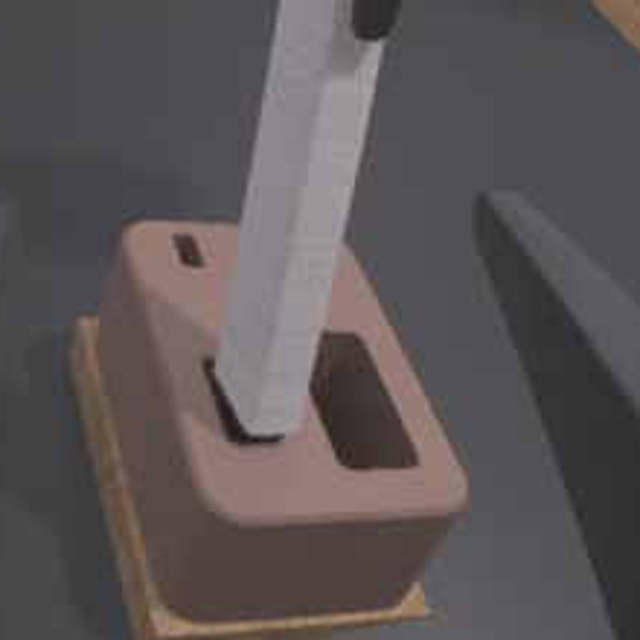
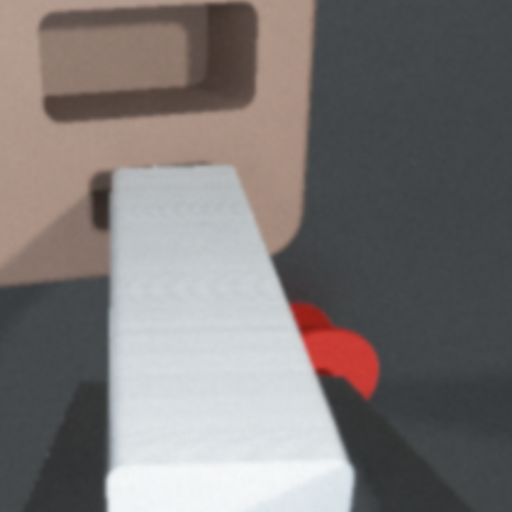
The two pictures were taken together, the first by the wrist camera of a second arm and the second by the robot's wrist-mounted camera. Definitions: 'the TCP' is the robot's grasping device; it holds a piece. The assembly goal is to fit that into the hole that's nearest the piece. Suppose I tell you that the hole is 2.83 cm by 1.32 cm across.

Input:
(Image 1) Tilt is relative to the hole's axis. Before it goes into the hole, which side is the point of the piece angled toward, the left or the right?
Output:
It's angled toward the right.
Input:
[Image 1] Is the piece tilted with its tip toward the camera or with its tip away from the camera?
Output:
It's tilted 9° with its tip toward the camera.
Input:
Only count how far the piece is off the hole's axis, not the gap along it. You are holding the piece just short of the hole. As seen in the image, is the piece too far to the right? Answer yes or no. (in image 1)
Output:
Yes
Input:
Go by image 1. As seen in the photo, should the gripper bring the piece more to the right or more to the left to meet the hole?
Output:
It should bring it more to the left.
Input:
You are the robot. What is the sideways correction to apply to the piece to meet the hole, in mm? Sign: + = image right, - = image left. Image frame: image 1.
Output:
-3 mm
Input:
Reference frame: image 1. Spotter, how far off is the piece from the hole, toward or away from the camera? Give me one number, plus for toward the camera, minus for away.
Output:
+3 mm
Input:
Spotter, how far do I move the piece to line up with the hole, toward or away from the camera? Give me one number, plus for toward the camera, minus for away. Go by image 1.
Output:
-3 mm
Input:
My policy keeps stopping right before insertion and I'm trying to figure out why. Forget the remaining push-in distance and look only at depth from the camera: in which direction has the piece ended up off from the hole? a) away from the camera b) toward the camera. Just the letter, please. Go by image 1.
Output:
b
